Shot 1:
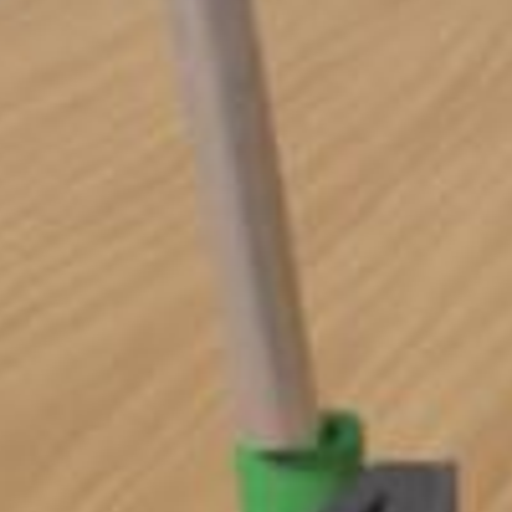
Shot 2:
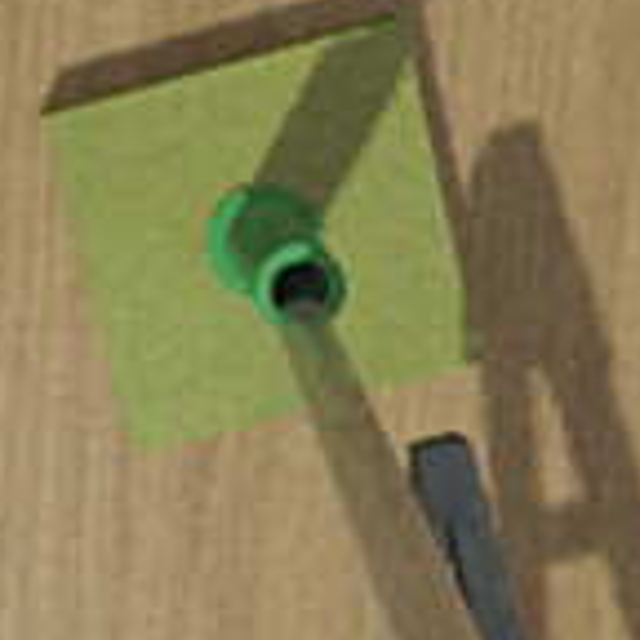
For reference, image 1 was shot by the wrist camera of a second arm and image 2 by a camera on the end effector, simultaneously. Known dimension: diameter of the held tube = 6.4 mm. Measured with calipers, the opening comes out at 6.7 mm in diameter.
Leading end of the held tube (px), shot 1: (281, 432)
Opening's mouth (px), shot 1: (298, 432)
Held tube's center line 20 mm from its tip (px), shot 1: (240, 189)
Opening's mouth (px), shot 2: (300, 289)
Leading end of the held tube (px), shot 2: (303, 326)
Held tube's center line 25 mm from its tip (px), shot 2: (330, 392)
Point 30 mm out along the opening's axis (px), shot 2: (352, 357)
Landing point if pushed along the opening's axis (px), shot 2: (301, 323)
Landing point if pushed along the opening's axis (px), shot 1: (283, 453)
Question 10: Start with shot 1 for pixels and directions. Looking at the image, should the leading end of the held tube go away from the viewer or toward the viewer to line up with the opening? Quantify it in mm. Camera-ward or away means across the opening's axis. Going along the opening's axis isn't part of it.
Away, 3.6 mm
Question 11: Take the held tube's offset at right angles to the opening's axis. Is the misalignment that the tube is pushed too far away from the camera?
No
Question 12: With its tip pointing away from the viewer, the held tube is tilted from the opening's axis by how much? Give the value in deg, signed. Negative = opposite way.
0
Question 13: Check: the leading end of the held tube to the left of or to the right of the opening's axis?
Left
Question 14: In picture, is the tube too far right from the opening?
No
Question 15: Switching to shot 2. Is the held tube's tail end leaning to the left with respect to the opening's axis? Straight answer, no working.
Yes
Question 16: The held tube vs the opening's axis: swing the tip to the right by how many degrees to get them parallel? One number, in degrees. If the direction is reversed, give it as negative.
-3
